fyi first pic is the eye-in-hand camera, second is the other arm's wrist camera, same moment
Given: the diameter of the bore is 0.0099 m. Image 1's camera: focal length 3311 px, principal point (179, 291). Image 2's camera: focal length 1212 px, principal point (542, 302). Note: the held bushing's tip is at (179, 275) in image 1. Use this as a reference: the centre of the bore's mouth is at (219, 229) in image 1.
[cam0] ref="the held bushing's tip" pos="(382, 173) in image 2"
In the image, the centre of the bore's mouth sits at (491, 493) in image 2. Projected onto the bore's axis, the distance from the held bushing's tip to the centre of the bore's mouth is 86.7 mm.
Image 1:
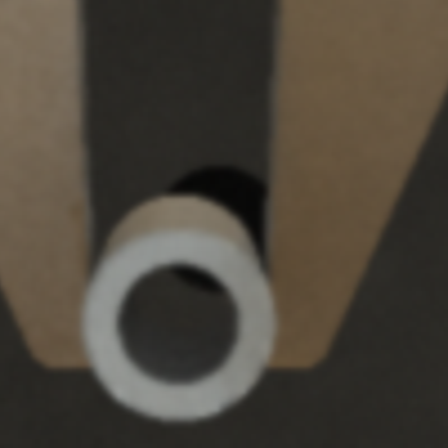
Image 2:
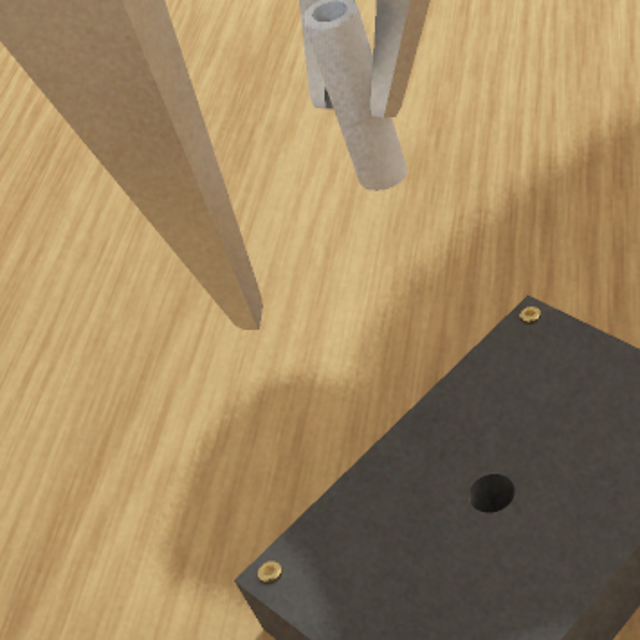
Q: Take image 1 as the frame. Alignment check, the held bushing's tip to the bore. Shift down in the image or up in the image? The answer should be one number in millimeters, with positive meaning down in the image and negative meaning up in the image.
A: 0

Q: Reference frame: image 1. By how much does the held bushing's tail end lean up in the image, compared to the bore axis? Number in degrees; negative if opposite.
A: -2

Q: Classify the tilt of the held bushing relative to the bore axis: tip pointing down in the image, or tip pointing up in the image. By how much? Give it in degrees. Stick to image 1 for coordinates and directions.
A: Up, 2 degrees

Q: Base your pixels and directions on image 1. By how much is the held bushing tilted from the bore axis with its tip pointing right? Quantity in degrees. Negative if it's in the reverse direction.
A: 0
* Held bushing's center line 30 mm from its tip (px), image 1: (178, 322)
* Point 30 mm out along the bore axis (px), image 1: (224, 239)
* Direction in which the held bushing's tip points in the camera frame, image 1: [0.00, -0.07, 1.00]
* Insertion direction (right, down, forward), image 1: [0.00, -0.04, 1.00]
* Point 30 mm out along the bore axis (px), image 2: (465, 402)
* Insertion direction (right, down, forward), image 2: [0.14, 0.70, 0.70]
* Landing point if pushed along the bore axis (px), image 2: (478, 490)
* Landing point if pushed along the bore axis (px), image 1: (180, 232)

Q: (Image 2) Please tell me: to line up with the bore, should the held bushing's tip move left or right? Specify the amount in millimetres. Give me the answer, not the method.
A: Right, 3 mm

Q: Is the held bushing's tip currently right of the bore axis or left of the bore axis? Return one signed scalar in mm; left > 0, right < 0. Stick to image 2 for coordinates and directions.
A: 3
